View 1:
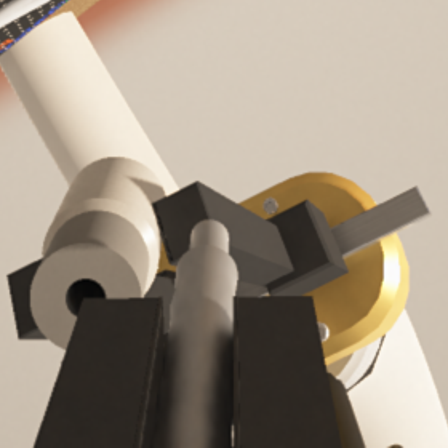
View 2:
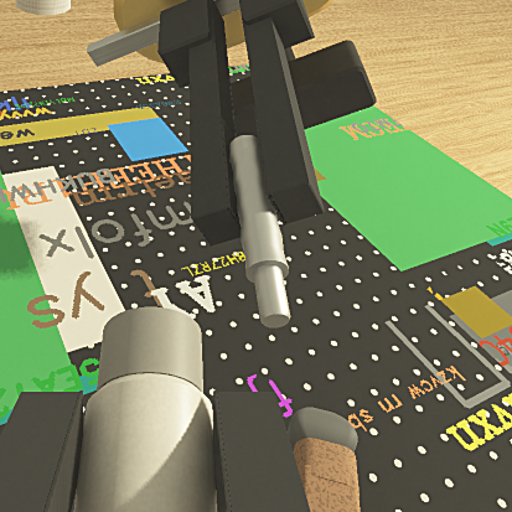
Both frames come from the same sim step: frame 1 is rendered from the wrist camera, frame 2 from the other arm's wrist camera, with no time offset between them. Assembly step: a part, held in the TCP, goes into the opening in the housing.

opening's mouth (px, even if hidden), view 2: (152, 334)
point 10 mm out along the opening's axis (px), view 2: (153, 289)
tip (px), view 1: (209, 235)
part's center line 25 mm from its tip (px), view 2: (258, 221)
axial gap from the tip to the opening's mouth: 4.1 mm
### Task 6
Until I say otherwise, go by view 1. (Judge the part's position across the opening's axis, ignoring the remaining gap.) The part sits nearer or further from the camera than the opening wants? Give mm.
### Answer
Nearer, 17.6 mm.
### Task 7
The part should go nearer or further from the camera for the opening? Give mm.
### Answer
Further, 17.6 mm.
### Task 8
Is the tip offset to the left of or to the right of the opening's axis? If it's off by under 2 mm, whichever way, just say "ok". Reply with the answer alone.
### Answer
right
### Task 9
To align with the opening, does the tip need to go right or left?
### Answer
left
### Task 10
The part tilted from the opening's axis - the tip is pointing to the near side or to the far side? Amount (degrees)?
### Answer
3° to the near side
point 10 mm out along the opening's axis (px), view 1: (73, 334)
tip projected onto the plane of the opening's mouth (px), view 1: (210, 224)
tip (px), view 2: (275, 321)
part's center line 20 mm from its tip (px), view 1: (203, 311)
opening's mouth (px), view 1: (85, 298)
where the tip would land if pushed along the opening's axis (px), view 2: (278, 340)
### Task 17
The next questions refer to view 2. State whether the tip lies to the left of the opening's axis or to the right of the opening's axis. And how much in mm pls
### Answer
25.4 mm right
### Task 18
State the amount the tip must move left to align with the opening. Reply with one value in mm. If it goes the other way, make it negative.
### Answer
25.4
